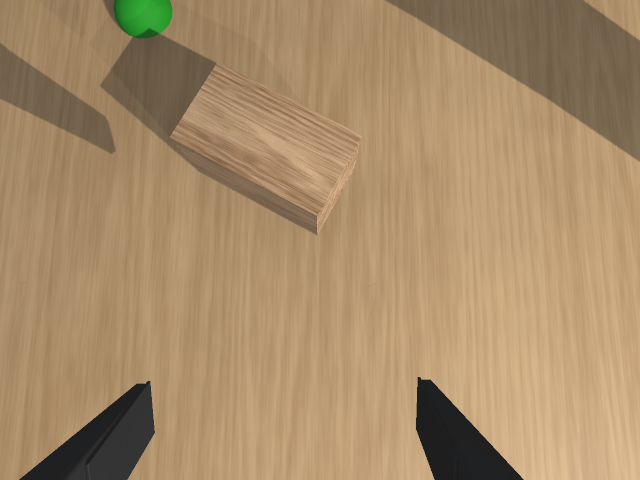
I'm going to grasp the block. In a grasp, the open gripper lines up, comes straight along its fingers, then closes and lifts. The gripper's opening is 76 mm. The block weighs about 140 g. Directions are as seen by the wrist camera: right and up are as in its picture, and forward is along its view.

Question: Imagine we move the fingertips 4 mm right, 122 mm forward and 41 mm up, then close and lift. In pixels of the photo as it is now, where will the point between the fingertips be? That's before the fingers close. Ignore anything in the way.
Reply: (309, 251)

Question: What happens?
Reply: The fingers miss it, and close on air.

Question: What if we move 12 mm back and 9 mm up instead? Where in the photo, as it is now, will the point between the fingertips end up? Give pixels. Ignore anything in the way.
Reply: (281, 389)

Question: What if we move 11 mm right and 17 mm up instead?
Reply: (322, 346)

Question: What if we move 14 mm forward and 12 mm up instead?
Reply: (288, 350)

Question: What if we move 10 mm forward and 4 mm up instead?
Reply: (287, 380)
